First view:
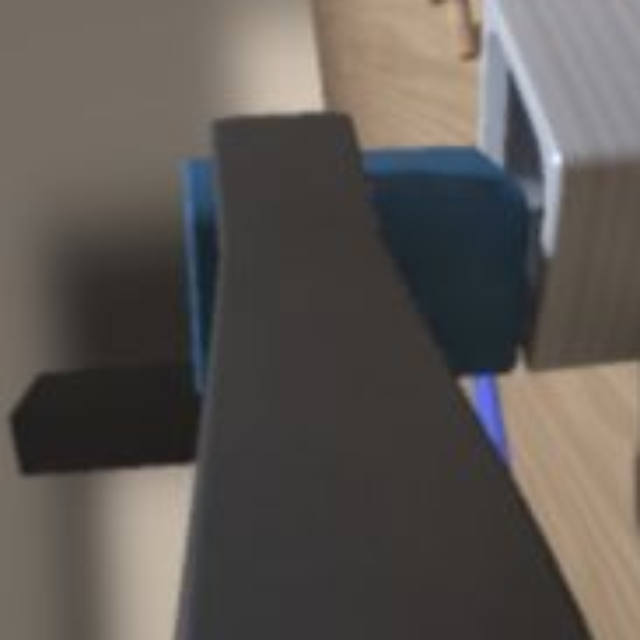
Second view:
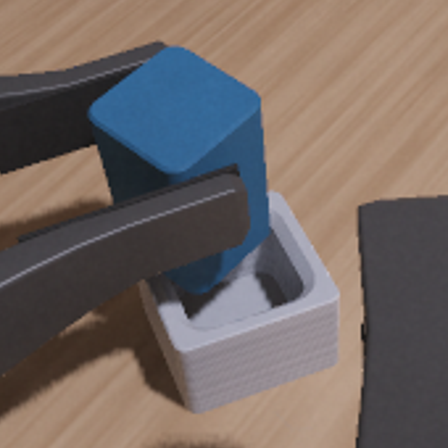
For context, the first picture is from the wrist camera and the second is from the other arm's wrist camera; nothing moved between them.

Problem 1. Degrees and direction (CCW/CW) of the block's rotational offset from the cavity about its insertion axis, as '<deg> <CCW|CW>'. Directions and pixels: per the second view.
26 CCW
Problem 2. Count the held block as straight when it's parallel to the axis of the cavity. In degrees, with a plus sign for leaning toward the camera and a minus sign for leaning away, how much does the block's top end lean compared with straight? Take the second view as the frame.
+7°
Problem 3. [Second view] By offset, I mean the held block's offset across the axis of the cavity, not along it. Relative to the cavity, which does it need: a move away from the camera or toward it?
toward
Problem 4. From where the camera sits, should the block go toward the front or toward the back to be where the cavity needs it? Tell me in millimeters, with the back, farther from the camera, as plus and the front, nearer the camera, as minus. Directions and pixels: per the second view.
-6.5 mm
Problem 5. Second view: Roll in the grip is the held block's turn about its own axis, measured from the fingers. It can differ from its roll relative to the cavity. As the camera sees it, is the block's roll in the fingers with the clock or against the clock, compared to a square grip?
against the clock
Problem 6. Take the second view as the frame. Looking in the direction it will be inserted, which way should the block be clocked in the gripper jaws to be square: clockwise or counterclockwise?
Clockwise
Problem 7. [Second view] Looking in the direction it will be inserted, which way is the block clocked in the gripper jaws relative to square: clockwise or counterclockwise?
Counterclockwise
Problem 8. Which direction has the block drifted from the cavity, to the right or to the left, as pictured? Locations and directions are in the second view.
It has drifted to the left.
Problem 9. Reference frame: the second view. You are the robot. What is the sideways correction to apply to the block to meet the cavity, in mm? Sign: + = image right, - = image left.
+5.0 mm
